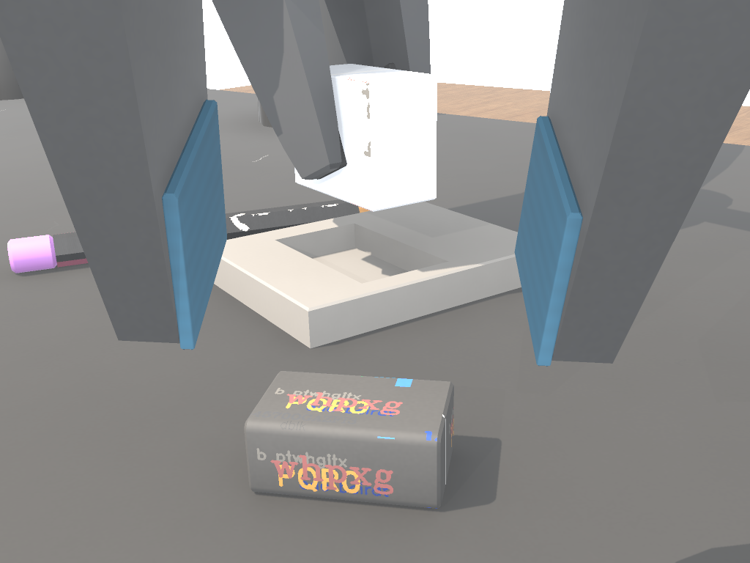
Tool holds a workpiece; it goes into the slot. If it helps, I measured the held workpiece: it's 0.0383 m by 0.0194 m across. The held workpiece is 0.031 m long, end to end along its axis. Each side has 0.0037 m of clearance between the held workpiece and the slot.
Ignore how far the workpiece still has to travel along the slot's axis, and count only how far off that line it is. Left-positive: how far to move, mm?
1.9 mm
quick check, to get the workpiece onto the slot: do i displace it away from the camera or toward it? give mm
away from the camera, 2.4 mm
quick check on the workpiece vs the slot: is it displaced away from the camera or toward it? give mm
toward the camera, 2.4 mm
